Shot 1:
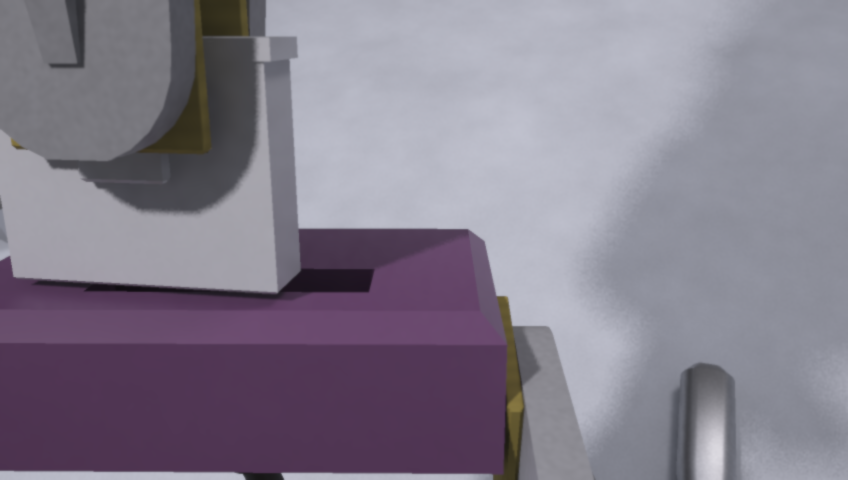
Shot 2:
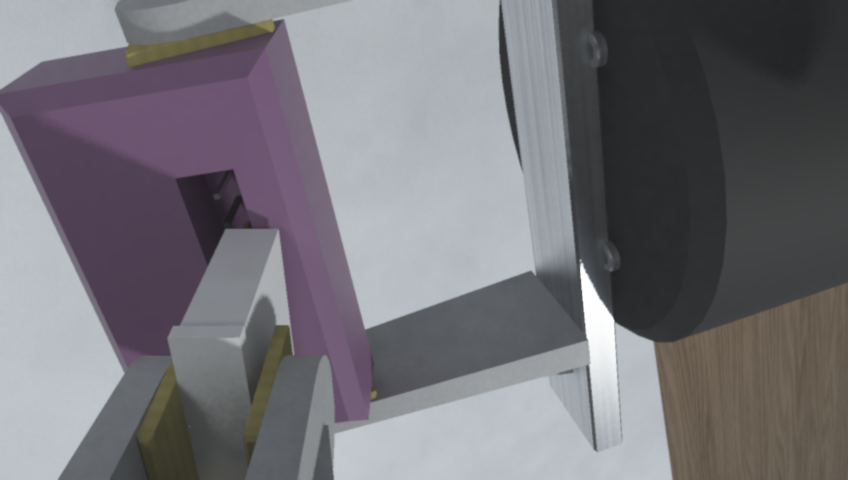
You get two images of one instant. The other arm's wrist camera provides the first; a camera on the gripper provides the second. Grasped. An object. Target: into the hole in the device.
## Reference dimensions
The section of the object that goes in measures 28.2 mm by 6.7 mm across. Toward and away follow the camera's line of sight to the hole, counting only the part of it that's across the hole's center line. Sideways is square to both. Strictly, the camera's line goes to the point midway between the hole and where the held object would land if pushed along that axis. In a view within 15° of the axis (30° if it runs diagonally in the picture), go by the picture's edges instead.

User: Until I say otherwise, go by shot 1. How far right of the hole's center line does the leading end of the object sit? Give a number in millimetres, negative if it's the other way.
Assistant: -8

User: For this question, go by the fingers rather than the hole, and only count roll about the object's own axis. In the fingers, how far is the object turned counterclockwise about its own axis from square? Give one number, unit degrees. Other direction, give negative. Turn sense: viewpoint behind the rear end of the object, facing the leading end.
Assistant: 0.0

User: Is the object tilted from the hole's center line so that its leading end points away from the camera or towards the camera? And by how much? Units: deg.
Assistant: towards, 0.3 degrees

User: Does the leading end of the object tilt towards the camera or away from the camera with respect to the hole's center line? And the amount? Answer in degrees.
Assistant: towards, 0.3 degrees

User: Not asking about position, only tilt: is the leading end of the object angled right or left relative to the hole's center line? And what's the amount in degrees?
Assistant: 0.0 degrees

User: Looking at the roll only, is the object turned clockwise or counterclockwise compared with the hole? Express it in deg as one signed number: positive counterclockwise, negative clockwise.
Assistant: -9.1
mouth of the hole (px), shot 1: (235, 279)
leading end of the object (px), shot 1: (159, 276)
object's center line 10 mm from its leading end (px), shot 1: (148, 181)
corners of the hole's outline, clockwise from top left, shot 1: (82, 291), (113, 268), (374, 268), (369, 292)
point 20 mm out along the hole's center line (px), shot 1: (220, 87)
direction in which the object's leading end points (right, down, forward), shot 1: [0.00, 0.96, 0.28]
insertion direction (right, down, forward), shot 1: [0.00, 0.96, 0.28]
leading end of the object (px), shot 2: (265, 318)
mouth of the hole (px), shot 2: (238, 271)
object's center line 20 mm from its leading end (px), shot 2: (232, 422)
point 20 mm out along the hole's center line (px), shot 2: (199, 368)
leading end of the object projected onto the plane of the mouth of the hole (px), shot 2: (266, 313)
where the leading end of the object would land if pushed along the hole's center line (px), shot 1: (160, 285)
